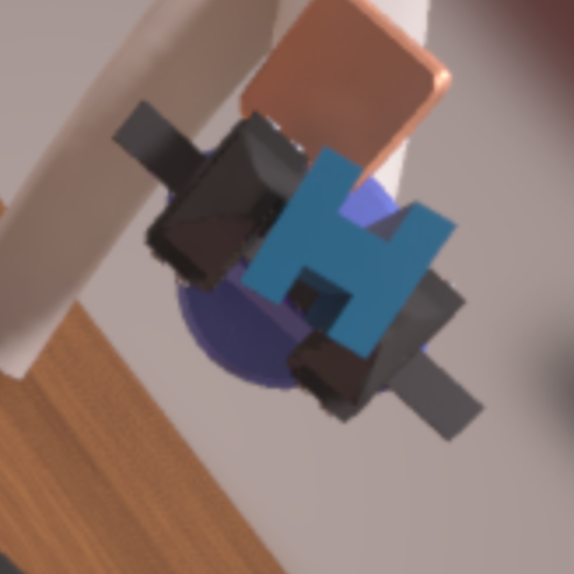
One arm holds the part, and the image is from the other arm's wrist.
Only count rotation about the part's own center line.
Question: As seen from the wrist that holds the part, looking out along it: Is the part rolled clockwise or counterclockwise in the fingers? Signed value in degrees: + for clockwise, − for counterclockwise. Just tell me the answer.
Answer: 10
